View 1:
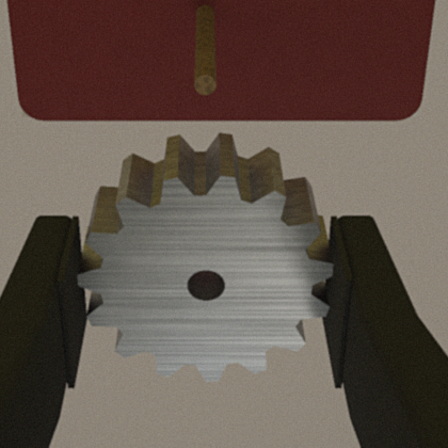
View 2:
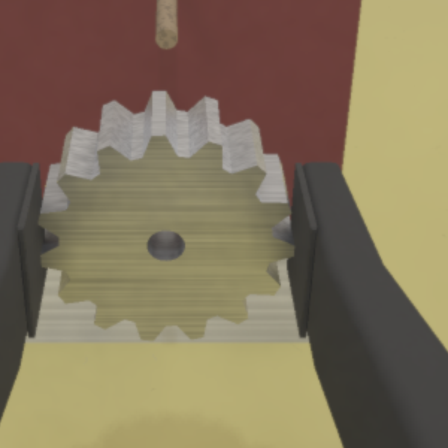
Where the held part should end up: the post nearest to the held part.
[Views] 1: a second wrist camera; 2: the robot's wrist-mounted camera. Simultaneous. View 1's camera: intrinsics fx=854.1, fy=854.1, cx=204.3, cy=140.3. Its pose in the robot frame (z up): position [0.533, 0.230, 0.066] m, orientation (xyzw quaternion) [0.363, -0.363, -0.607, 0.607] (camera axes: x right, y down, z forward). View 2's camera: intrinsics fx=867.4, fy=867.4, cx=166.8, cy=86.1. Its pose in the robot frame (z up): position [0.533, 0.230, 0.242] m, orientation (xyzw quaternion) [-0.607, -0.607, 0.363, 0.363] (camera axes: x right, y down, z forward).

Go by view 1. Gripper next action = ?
It's lined up and straight, so push it straight on.
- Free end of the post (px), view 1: (205, 85)
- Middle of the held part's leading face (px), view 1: (205, 236)
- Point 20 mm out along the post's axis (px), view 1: (205, 122)
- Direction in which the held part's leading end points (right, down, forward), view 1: [0.00, -0.47, 0.88]
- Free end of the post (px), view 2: (166, 39)
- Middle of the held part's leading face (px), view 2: (166, 195)
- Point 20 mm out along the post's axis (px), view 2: (166, 77)
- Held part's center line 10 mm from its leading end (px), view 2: (166, 230)
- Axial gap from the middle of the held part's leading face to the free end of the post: 65 mm
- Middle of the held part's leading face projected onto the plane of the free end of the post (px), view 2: (166, 39)
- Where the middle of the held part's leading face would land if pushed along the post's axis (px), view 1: (205, 84)
